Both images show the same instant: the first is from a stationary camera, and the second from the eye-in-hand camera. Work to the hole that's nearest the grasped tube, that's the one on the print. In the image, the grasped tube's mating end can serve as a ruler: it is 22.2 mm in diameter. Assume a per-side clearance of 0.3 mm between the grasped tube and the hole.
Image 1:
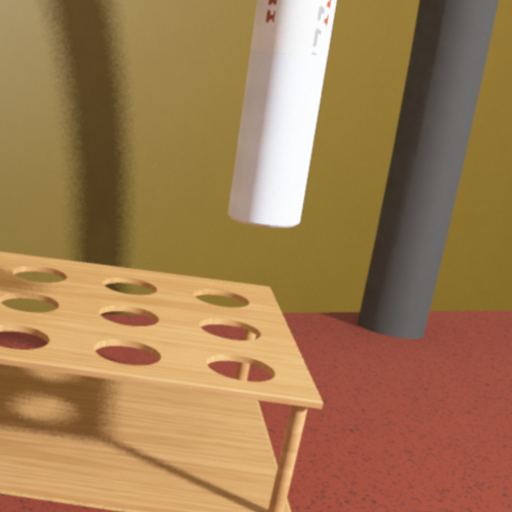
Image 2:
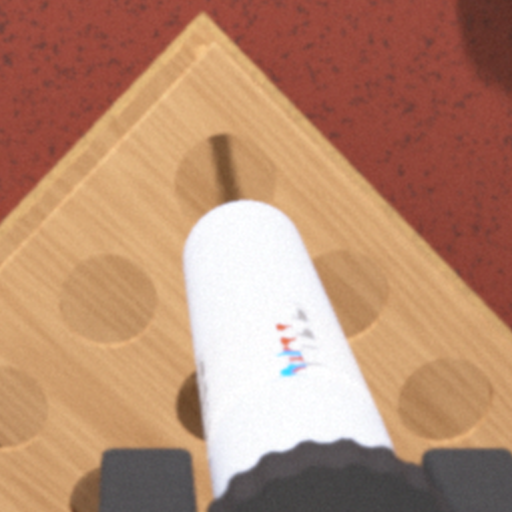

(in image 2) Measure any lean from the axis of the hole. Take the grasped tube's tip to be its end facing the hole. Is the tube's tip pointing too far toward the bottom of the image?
No

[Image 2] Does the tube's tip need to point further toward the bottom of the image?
Yes

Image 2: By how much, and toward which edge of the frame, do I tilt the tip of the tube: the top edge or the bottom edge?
2.8° toward the bottom edge

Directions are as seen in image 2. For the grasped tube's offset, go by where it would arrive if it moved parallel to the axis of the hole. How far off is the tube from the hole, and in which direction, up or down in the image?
3 mm down
